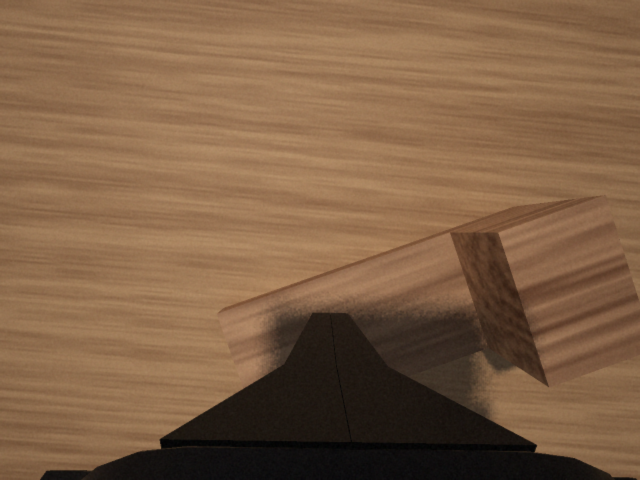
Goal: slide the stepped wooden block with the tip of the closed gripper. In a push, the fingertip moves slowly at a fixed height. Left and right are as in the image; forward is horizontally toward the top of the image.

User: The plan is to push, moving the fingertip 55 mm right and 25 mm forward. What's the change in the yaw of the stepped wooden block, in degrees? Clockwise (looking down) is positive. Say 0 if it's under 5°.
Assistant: 6
